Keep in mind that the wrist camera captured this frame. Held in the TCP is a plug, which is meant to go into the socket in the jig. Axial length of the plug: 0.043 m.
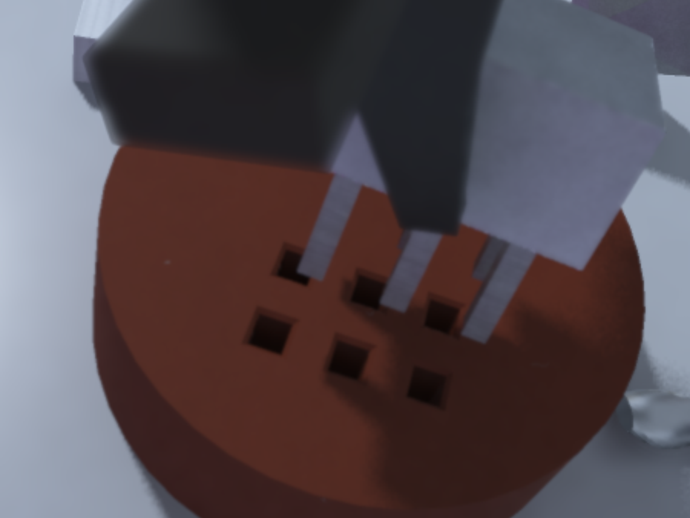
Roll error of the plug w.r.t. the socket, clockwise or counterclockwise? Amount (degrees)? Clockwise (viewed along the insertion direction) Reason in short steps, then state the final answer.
Across its lower end, its midline runs from (313, 236) to (490, 304)
Matched to the socket, that would run from (312, 238) to (491, 302)
So it's rolled about 2° clockwise
Answer: clockwise, 2°
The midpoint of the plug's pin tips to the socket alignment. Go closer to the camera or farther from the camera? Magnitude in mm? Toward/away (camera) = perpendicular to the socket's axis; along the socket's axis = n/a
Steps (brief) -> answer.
Lower end at (402, 270), socket at (361, 323)
Gap along the axis ≈ 11.4 mm
Pushed straight in, it lands at (382, 310)
Its miss has a component of 20.7 px farther from the camera
Scale that way ≈ 5.77 px/mm
Offset = 20.7 / 5.77 = 3.6 mm
Answer: closer, 3.6 mm
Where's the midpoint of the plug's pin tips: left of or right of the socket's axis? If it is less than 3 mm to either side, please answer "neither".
neither
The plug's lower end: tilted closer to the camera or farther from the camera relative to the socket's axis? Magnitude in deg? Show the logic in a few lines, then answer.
If it were straight, the plug would be seen about 36° from end-on
It's seen about 49° from end-on
Its back end leans 49 - 36 = 13° farther from the camera, so its lower end points closer to the camera
Answer: closer, 13°
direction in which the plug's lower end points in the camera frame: [-0.37, 0.79, 0.48]
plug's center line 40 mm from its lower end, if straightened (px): (497, 81)
